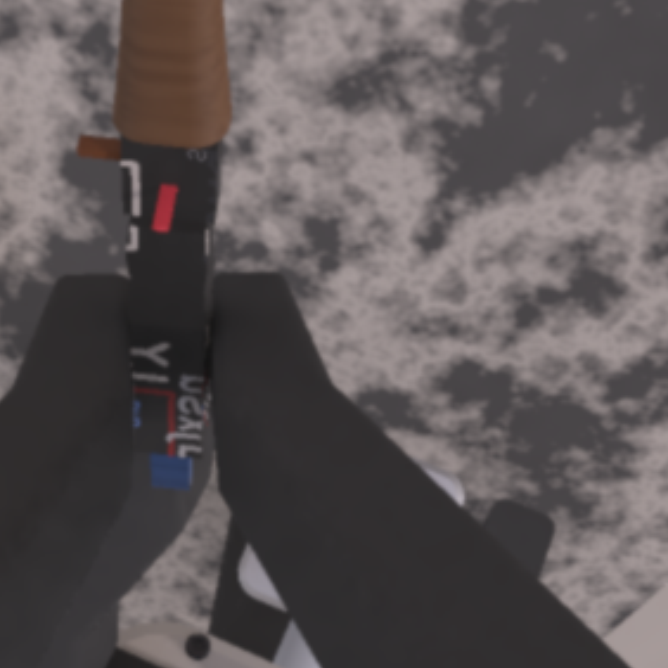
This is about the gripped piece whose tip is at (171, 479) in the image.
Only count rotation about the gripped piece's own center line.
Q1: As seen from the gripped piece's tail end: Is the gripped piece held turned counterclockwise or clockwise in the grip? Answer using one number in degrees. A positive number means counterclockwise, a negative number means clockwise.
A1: -8.7
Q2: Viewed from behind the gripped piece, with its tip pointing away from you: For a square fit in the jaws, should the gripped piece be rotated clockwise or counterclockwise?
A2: counterclockwise
